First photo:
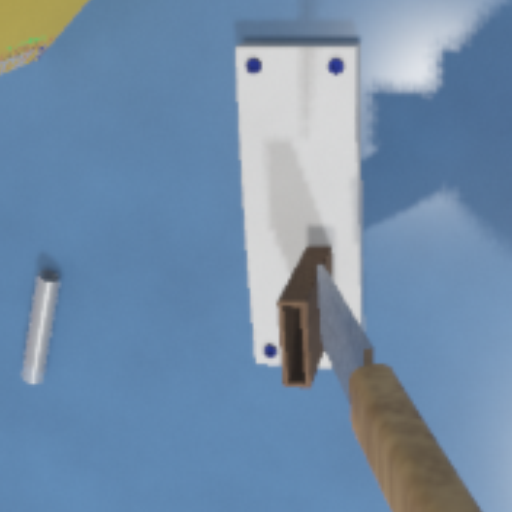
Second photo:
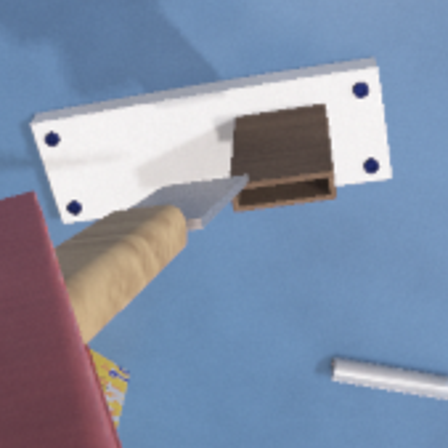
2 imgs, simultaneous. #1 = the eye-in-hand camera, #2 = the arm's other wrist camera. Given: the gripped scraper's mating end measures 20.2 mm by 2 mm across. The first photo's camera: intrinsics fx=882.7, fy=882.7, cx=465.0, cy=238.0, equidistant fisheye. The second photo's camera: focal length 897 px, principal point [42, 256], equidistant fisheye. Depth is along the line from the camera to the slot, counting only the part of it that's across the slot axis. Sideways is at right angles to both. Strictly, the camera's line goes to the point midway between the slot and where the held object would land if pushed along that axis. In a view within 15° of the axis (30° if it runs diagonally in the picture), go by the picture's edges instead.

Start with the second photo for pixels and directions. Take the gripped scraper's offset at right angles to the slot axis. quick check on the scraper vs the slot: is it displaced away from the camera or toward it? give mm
toward the camera, 5.0 mm
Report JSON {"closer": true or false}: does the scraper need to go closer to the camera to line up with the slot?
{"closer": false}
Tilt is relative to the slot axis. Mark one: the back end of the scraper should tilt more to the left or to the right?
right
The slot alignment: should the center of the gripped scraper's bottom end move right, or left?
Right
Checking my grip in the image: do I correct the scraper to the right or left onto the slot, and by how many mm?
Right, 18.1 mm
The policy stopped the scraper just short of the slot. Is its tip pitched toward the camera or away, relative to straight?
Its tip is pitched away from the camera.
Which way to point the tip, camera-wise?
Toward the camera.
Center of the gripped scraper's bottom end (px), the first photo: [320, 301]
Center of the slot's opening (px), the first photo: [293, 345]
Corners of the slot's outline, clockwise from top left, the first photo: [282, 306], [300, 306], [305, 383], [287, 382]
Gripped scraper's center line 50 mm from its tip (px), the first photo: [366, 388]
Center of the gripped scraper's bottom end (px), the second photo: [208, 181]
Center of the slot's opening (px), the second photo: [282, 192]
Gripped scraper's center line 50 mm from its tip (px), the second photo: [152, 225]
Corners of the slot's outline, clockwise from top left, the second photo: [235, 190], [327, 178], [330, 195], [238, 207]
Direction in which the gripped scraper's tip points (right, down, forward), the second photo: [0.38, -0.24, 0.89]
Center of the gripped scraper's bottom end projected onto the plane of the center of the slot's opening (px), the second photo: [210, 169]
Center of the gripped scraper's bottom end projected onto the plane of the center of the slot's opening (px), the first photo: [325, 291]
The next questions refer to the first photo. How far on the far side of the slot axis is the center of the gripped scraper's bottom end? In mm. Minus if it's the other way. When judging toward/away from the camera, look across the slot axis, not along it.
-18.7
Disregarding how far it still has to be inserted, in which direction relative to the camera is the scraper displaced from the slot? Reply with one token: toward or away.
toward
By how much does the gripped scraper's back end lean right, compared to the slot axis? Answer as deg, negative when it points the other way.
17
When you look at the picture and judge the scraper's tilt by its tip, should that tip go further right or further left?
The tip should go further right.
